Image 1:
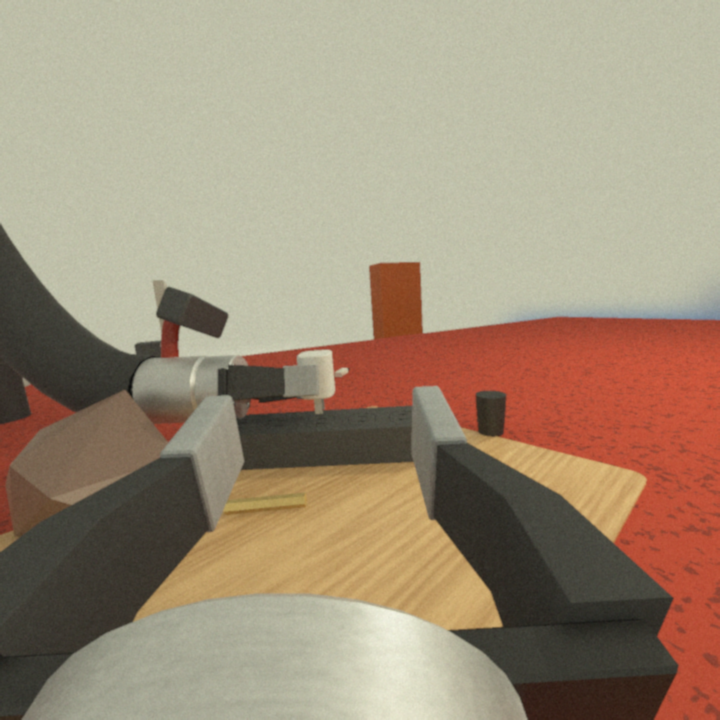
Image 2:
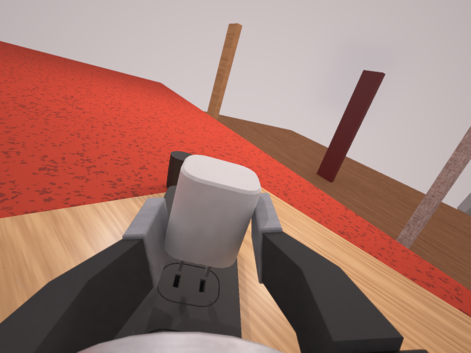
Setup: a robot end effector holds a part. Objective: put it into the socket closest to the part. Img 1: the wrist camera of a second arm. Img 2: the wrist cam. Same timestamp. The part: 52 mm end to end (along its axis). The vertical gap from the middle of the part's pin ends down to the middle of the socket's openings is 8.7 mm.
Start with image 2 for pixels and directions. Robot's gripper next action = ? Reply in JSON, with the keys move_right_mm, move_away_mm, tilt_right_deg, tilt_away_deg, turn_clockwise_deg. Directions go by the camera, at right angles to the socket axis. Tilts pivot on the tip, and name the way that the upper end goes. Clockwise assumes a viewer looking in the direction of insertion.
{"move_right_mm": 0.0, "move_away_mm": 0.0, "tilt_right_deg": 0, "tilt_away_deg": 0, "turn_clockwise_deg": 0}

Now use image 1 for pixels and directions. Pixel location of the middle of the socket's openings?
(321,420)

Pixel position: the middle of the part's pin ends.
(320,411)

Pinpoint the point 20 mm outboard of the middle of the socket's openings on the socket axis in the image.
(319,399)

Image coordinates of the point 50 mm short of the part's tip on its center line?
(314,355)

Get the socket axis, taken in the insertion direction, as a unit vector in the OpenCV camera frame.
[0.07, 0.98, 0.18]

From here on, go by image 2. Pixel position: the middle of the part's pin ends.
(193,269)

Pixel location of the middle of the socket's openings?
(189,283)

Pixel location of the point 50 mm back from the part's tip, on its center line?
(221,176)

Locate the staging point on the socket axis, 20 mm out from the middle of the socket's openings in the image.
(199,251)

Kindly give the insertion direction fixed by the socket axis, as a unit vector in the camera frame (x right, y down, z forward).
[-0.29, 0.89, 0.36]

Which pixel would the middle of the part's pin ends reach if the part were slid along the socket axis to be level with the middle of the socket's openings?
(189,283)

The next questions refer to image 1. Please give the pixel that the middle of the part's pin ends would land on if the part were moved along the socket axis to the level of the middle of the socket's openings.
(321,420)
